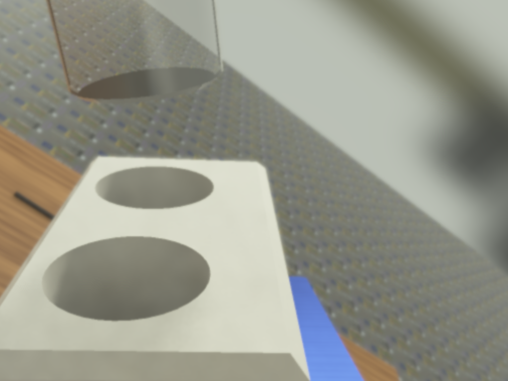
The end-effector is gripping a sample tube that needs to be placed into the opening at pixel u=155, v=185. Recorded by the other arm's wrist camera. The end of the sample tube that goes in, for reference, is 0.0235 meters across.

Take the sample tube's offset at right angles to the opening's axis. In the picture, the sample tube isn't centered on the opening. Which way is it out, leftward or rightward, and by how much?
Leftward, 1 mm

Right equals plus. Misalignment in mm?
-1 mm

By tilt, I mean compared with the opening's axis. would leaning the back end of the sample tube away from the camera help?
yes

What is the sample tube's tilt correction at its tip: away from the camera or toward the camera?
The tip needs 2° toward the camera.

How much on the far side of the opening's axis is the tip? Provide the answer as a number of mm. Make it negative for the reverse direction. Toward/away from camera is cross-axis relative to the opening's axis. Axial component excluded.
-22

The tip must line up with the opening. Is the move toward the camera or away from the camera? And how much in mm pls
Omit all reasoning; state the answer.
22 mm away

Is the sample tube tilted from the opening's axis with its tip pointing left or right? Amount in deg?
8 deg right
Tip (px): (147, 83)
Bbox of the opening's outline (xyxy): [95, 166, 213, 209]
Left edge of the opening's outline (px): (95, 186)
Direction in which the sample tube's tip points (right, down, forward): [0.09, 0.87, 0.49]
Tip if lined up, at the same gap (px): (152, 61)
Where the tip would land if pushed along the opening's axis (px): (152, 230)
